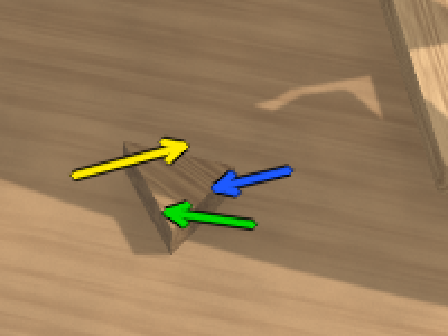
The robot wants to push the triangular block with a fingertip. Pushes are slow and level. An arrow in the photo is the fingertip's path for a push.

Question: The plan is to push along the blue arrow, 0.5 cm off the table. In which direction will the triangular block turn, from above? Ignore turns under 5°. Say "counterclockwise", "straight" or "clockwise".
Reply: straight
